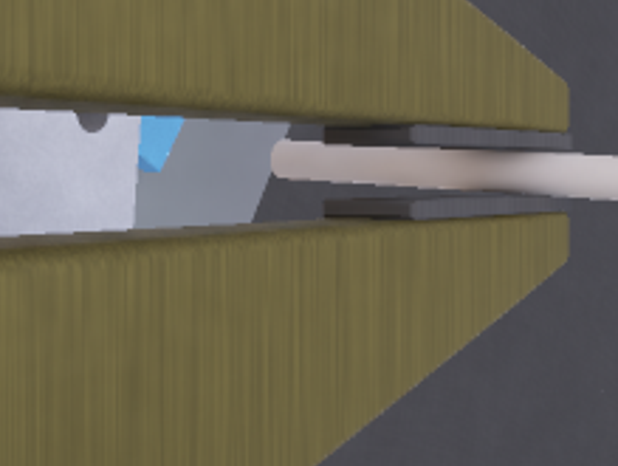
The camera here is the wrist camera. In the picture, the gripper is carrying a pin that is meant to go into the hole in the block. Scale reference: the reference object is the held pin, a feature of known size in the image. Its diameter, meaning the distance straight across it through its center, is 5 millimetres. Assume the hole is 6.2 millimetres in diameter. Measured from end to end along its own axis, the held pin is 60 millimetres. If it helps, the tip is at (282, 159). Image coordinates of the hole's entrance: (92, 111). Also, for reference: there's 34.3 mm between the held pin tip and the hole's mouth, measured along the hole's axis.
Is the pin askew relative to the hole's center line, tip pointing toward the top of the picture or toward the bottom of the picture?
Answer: Up
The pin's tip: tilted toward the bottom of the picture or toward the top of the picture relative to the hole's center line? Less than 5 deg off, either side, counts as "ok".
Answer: ok
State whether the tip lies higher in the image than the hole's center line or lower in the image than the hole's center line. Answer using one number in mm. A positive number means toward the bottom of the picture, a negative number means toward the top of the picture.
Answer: 6
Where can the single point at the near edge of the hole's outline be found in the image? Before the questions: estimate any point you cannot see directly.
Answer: (76, 111)
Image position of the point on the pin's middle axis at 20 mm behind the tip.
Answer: (411, 166)
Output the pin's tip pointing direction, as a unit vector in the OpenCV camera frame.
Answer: [-0.88, -0.05, 0.46]
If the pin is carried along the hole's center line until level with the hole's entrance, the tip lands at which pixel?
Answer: (90, 155)
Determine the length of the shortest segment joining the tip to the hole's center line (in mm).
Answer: 6
